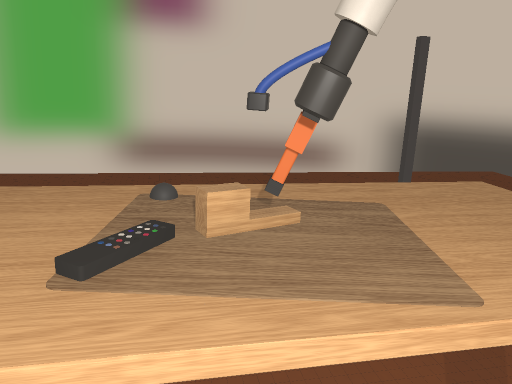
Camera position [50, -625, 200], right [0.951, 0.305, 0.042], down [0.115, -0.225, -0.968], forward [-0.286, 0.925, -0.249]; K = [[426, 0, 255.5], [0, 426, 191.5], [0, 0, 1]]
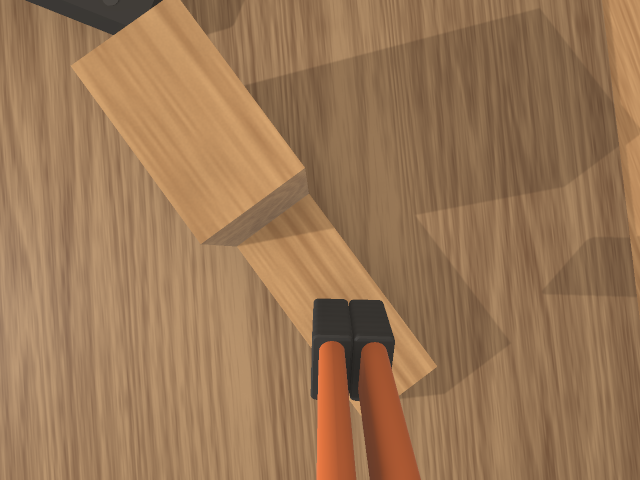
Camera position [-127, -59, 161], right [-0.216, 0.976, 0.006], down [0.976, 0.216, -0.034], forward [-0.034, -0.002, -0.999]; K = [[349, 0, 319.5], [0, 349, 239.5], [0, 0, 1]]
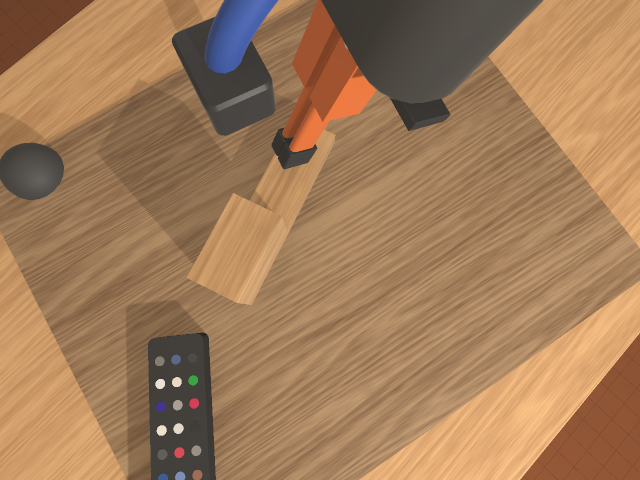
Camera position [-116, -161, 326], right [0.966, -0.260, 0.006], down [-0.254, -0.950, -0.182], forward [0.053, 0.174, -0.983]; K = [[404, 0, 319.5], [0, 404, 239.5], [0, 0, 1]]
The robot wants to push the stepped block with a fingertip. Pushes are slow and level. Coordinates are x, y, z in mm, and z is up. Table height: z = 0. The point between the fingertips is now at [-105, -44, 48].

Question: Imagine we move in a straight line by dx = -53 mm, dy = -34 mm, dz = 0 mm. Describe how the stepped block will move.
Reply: It slides, and turns counterclockwise by about 15° (seen from above).

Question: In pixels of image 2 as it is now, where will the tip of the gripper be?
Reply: [279, 145]

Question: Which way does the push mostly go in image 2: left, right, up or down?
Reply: up

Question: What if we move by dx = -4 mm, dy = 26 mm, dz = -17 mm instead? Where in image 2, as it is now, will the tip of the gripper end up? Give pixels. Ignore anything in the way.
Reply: [414, 321]

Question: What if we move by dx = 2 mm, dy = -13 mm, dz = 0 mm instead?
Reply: [307, 324]

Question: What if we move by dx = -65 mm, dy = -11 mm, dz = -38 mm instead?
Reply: [346, 157]

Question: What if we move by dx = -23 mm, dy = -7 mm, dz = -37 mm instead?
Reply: [336, 253]

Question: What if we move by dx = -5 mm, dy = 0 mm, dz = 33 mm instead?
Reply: [363, 338]

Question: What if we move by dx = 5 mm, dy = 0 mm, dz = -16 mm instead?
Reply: [339, 331]
